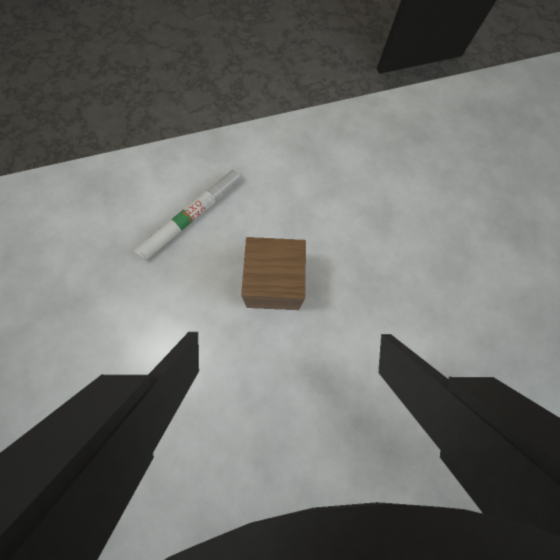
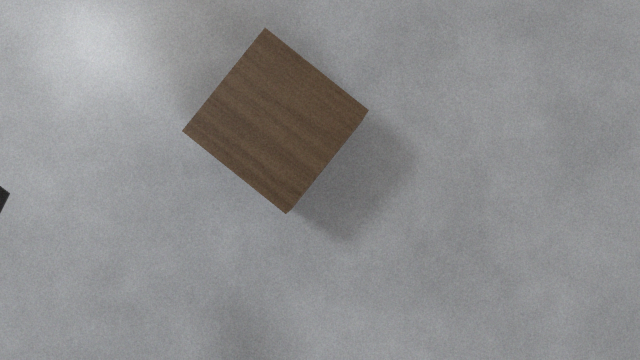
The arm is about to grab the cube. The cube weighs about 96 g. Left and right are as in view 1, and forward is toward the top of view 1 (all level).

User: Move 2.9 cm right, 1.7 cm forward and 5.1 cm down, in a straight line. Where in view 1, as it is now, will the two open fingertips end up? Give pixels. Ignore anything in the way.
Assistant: [259, 331] and [389, 332]

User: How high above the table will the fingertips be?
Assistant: 8.0 cm

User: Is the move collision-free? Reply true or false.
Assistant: true
